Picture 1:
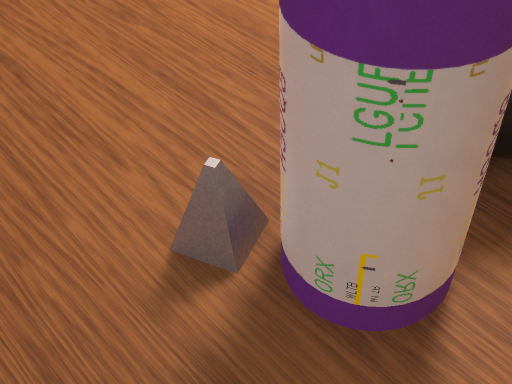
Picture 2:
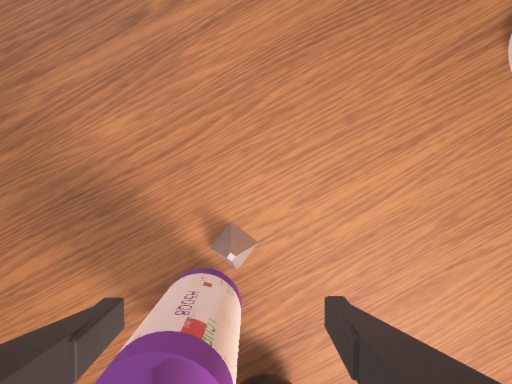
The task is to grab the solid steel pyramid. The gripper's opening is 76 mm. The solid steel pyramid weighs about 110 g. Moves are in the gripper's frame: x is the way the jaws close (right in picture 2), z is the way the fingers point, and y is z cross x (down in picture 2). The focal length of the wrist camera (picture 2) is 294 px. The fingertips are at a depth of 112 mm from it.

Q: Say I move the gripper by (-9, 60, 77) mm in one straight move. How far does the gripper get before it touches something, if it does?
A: About 31 mm
